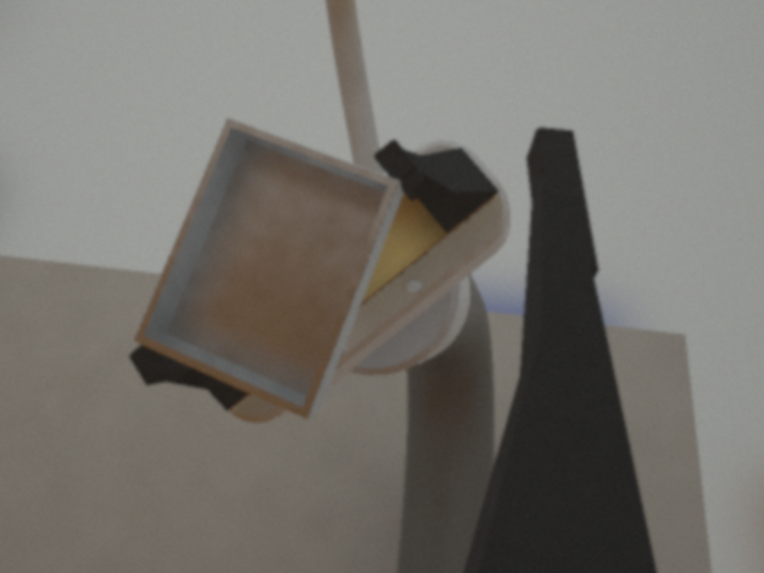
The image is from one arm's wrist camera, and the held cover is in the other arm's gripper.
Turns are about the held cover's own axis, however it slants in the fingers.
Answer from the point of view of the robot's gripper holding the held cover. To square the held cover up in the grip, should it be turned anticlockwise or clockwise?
anticlockwise
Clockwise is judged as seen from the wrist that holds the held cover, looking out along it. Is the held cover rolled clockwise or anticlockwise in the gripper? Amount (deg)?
30° clockwise
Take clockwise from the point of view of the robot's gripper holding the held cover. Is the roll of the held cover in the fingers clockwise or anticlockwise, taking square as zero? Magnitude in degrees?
30° clockwise
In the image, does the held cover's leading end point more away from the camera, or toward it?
toward
